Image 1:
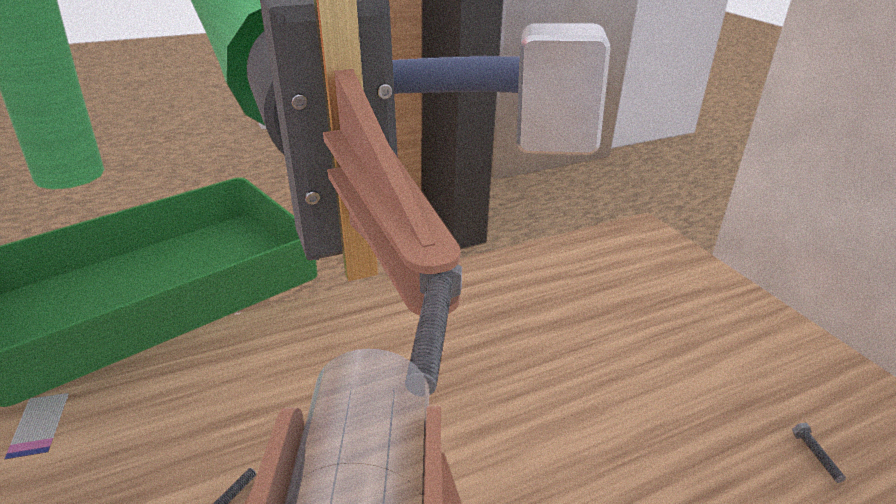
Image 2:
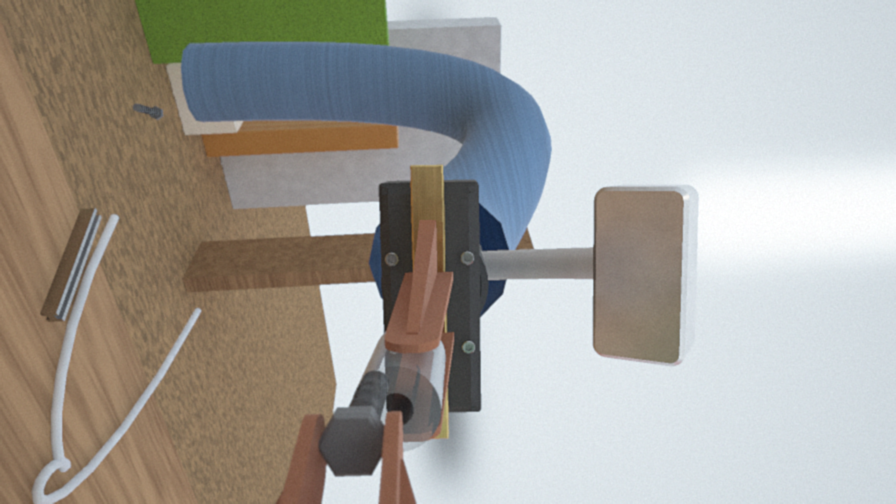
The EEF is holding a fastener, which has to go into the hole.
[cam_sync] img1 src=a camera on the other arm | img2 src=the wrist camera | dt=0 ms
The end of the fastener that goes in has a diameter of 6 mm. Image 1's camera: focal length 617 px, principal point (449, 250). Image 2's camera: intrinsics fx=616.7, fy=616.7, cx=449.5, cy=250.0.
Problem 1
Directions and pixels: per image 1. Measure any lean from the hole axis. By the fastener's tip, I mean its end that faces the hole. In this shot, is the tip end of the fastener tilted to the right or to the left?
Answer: It's tilted to the left.

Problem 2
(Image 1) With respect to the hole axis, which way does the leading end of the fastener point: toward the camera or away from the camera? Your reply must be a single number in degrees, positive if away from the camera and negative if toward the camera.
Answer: +4

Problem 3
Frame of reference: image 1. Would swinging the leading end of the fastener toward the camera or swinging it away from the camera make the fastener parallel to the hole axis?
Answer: toward

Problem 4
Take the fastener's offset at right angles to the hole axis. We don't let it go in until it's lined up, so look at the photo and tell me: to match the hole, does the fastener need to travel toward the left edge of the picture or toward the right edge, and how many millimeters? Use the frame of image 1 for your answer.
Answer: Toward the left edge, 8.4 mm

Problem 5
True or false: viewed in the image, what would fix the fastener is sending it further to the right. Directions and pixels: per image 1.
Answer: False

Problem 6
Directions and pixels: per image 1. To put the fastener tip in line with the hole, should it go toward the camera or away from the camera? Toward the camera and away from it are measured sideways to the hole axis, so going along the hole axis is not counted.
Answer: toward

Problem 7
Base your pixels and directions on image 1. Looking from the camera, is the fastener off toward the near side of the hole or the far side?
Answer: Far side

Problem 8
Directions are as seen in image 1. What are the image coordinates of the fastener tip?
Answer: (420, 385)

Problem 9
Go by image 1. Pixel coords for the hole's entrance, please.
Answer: (372, 393)

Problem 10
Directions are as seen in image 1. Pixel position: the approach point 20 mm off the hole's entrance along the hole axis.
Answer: (381, 324)

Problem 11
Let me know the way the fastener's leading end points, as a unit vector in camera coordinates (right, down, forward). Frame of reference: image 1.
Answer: [-0.10, 0.53, -0.84]

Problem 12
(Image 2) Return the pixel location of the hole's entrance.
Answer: (396, 409)

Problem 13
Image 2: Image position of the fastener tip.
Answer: (375, 383)

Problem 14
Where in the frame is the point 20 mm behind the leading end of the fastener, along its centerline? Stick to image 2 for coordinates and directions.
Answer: (364, 412)

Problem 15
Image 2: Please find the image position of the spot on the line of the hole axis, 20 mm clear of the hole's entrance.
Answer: (384, 453)

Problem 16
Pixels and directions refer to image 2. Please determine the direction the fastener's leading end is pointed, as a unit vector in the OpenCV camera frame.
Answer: [-0.03, -0.03, 1.00]

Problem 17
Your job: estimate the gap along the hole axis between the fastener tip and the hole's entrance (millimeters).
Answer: 5.7 mm

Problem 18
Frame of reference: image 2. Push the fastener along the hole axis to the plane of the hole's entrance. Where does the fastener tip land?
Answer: (378, 374)

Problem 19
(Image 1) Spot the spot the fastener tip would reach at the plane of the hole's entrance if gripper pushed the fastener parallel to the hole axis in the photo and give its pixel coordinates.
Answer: (419, 408)
